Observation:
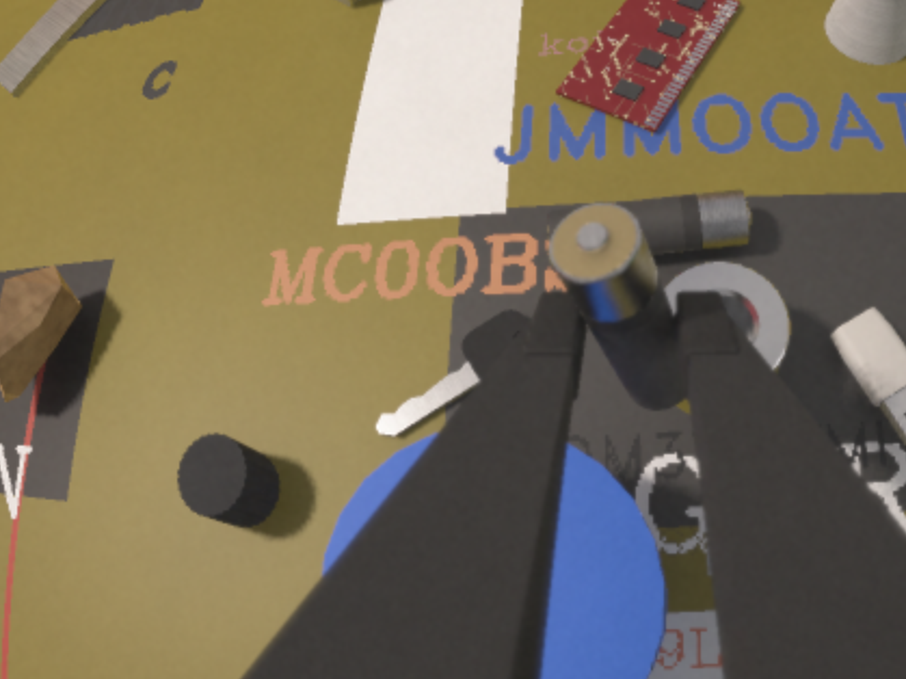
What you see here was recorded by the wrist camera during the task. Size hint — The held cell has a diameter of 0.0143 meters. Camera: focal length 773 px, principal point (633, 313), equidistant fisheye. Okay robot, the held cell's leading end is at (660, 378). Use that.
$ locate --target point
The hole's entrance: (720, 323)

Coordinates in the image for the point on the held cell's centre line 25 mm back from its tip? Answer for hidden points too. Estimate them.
(632, 320)

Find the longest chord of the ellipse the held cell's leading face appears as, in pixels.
70

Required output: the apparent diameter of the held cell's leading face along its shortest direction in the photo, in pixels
63

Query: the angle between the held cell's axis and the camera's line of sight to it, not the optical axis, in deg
27

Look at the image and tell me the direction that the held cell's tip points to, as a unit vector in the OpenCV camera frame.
[0.22, 0.48, 0.85]

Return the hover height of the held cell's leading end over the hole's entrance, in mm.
6.8

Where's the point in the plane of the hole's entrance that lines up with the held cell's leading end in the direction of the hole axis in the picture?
(660, 388)

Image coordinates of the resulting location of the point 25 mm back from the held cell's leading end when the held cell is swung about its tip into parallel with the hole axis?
(657, 332)

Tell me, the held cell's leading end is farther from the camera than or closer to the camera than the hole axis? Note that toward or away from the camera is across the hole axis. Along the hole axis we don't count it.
closer

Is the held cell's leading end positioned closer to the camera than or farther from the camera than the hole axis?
closer

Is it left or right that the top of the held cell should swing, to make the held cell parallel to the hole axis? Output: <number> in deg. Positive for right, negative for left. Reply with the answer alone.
+11

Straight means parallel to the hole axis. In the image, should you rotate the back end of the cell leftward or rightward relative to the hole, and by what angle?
Rightward, 11°

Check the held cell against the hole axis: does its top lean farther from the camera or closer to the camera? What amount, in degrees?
5° farther

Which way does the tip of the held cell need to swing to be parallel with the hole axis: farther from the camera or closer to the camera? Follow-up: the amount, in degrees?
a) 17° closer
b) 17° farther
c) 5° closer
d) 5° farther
d
